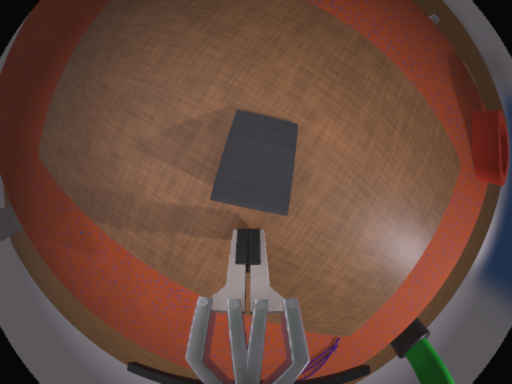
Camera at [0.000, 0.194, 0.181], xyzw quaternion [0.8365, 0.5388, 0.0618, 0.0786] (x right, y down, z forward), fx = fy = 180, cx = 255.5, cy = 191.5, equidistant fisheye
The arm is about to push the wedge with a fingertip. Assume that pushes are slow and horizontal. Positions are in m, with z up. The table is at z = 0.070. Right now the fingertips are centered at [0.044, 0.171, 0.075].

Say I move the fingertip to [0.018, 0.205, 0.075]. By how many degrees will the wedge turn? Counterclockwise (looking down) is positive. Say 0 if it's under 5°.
35

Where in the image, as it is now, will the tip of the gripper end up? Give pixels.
[281, 176]

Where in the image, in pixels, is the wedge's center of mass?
[256, 167]

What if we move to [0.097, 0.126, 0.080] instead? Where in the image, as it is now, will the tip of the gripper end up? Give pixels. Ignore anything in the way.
[226, 309]

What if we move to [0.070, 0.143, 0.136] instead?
[216, 348]

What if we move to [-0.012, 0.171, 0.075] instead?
[208, 153]
